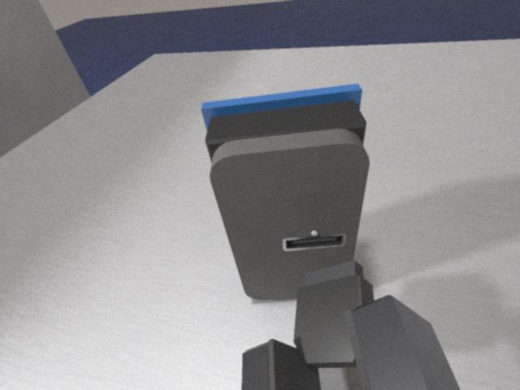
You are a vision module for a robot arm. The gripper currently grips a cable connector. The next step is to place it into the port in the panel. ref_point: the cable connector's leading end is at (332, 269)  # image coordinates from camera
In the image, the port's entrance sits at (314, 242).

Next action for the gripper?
Swing the cable connector's tail end 11° right and 3° closer to the camera, pivoting on its leading end. Turn it 38° clockwise, as seen from its tail end. Shift the cable connector 0.005 m left and 0.006 m closer to the camera. Then slide it straight in.

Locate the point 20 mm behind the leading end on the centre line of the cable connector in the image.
(332, 327)

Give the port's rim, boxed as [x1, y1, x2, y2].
[285, 235, 343, 249]

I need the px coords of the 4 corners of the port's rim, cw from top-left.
(285, 240), (343, 235), (342, 244), (286, 249)

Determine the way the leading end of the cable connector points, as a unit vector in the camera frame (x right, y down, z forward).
[0.17, -0.74, 0.66]

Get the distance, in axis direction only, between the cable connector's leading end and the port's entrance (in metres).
0.009

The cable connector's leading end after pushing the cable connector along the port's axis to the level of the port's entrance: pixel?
(328, 249)

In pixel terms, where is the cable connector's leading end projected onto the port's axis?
(317, 262)
